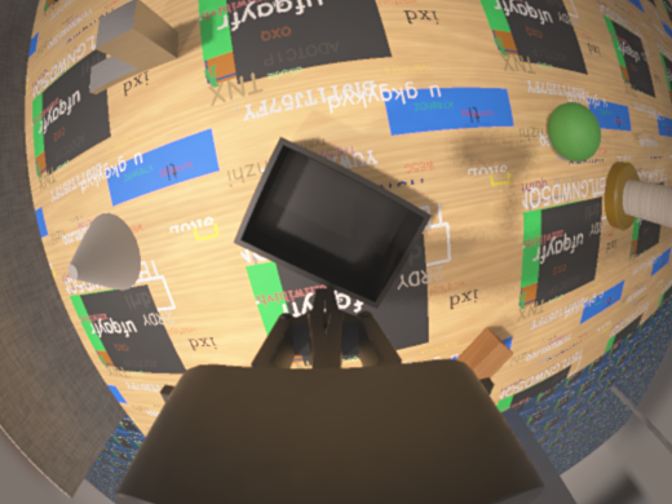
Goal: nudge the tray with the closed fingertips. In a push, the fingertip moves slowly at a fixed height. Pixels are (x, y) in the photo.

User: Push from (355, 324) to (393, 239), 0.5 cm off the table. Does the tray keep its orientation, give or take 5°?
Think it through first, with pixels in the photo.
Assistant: In the photo, it goes mostly up.
The center of mass is at (331, 221).
The push's line passes right of the center of mass.
Pushing up, right of the center of mass, turns it counterclockwise.
Answer: No.
